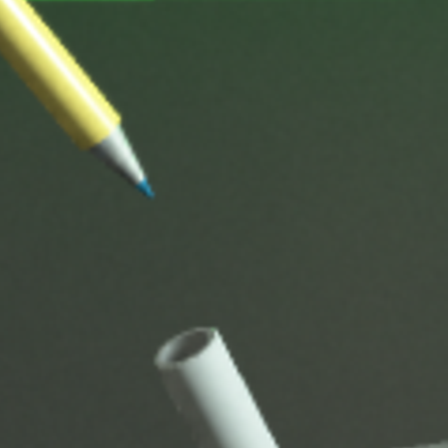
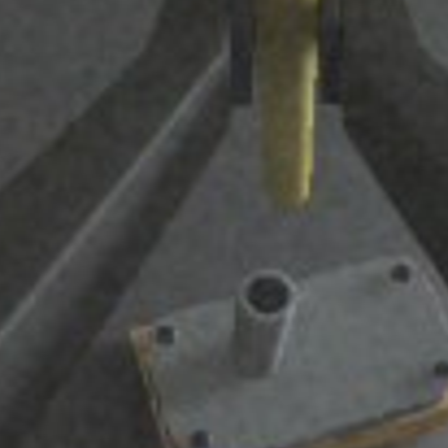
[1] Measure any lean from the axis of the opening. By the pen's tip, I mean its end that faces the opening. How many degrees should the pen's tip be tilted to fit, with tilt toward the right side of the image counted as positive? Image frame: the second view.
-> -4°
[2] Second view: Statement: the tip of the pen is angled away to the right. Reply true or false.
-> true
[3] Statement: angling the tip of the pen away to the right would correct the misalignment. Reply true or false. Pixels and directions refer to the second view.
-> false
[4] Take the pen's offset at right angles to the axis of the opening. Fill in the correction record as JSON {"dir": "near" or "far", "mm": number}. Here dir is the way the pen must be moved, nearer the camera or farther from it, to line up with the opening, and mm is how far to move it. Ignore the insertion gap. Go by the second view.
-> {"dir": "near", "mm": 7}
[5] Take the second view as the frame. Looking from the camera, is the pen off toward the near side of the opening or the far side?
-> Far side
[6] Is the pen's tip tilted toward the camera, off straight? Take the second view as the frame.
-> No.
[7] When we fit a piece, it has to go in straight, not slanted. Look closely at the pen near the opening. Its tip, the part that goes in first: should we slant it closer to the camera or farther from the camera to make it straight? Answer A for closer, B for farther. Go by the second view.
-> A
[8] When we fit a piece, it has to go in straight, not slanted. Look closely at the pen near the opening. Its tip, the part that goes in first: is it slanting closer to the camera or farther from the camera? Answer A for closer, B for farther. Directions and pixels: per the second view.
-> B
